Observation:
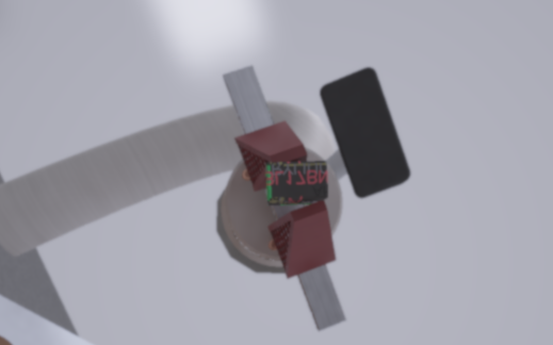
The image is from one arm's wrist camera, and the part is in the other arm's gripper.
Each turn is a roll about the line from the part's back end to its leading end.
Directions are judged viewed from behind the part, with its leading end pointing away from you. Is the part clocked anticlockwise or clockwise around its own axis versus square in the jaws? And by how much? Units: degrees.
anticlockwise, 18°
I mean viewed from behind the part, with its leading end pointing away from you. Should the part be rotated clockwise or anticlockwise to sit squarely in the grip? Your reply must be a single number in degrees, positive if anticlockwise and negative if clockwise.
-18
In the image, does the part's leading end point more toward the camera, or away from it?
toward
